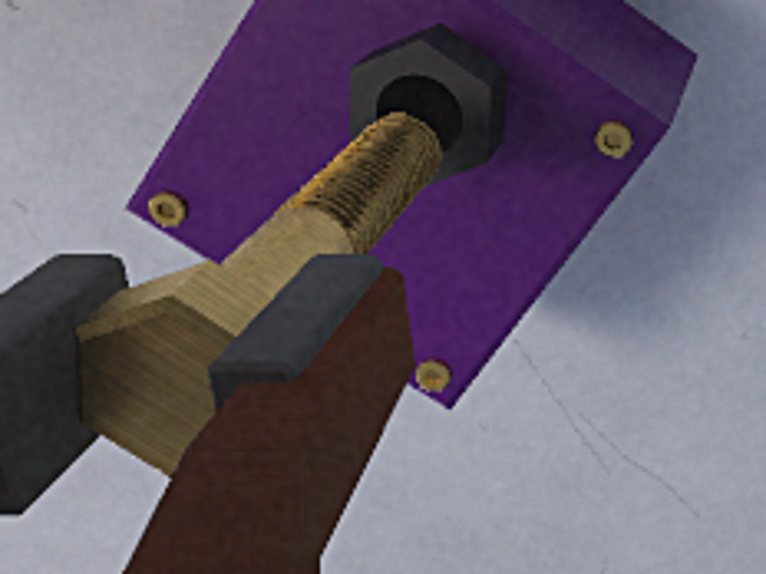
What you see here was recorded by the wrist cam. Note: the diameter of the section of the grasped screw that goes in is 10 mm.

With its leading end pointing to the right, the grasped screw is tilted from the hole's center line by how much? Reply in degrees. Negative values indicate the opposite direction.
-0.2
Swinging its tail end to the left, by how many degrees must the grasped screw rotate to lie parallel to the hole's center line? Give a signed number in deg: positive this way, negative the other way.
0.2
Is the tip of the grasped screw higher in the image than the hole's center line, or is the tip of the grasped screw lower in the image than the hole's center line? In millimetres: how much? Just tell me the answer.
1.9 mm lower
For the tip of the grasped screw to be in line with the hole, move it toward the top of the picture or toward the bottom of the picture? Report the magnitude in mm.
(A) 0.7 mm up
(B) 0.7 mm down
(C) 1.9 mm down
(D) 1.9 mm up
D
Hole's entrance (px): x=419, y=116
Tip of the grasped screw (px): x=403, y=149
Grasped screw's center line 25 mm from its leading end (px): x=328, y=227
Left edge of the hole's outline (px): x=376, y=116
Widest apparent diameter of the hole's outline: 90 px
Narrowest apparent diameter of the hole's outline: 78 px
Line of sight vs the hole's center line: 26.3°
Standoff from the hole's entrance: 7.4 mm
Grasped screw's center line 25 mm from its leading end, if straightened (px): x=327, y=229
